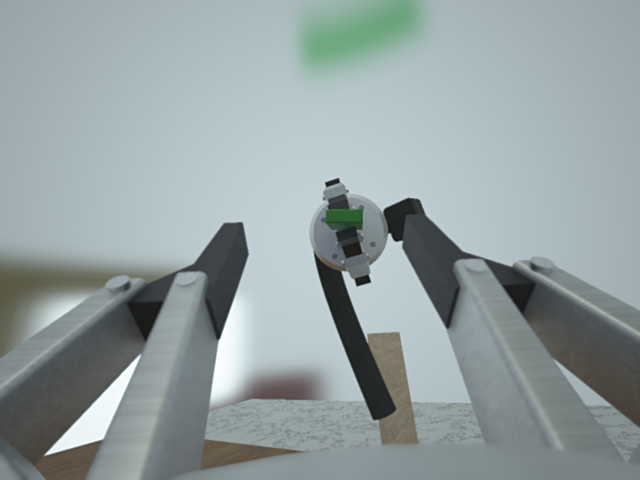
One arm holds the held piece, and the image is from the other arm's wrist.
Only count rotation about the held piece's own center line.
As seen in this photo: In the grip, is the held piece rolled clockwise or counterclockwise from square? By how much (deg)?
Clockwise, 16.8 deg

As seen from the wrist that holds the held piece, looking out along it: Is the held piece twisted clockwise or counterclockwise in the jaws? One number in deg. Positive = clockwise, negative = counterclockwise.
-16.8

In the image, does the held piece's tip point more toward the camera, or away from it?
Toward

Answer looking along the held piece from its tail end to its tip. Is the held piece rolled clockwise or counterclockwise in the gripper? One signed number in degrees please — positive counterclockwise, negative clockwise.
16.8

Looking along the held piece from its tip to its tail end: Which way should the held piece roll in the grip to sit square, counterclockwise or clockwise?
Counterclockwise
